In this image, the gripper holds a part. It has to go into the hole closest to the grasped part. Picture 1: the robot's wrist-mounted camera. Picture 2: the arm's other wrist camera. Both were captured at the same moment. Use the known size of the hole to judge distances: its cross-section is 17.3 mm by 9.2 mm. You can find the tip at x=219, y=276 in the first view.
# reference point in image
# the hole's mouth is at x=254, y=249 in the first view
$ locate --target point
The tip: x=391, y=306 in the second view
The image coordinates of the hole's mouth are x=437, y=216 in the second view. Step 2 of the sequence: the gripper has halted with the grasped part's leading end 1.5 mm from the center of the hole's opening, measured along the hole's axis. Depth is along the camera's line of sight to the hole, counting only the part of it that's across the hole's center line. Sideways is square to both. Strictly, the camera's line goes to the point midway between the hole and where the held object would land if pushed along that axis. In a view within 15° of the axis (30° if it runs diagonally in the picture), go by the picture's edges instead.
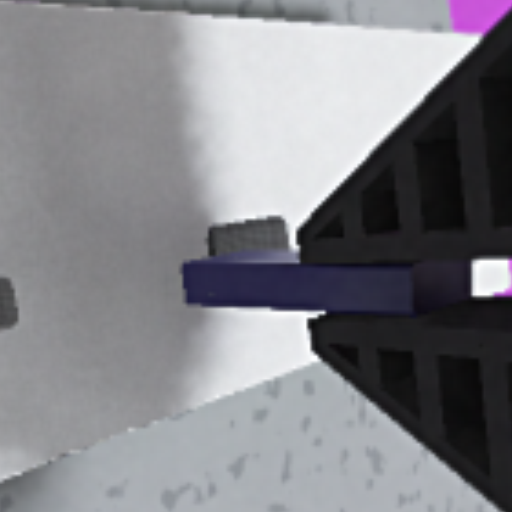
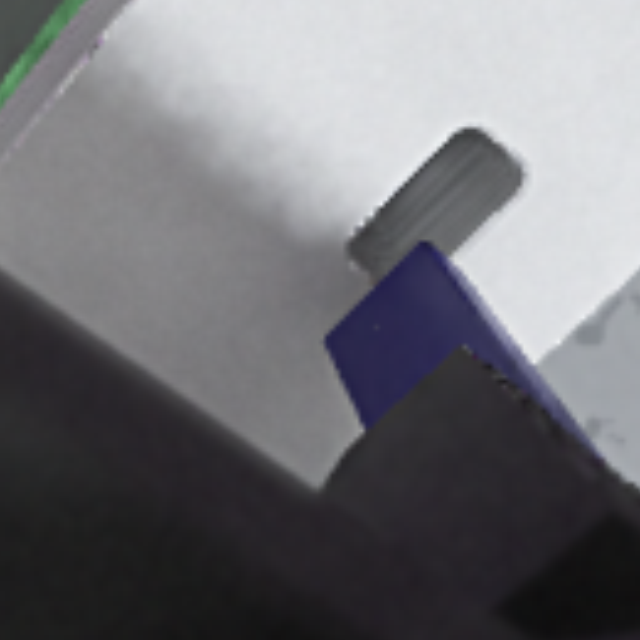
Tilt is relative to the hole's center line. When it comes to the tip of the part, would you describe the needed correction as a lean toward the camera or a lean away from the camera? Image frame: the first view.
Away
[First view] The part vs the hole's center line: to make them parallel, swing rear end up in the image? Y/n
Yes
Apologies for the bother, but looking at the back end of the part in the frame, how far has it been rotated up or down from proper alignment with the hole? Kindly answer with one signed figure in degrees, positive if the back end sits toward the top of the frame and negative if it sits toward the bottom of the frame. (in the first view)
-3°
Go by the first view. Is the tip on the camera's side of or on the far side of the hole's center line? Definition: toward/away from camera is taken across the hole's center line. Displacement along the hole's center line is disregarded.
Camera's side
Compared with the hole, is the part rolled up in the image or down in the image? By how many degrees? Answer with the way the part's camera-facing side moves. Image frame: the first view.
Up, 1°
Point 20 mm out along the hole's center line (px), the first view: x=354, y=242
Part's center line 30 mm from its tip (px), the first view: x=389, y=280
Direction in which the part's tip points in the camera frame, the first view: [-0.79, -0.04, 0.61]
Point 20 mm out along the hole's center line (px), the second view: x=502, y=318
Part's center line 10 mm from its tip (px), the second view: x=424, y=360
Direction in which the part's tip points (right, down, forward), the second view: [-0.16, -0.49, 0.86]
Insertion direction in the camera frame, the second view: [-0.10, -0.49, 0.87]
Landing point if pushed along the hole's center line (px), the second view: x=388, y=299
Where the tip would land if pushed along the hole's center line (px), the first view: x=212, y=277
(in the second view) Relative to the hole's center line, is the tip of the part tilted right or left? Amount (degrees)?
Left, 3°
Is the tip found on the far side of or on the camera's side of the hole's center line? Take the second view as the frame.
Far side
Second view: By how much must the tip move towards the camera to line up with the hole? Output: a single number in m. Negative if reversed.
0.006
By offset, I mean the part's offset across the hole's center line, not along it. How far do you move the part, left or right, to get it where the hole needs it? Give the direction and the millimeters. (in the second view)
8 mm right
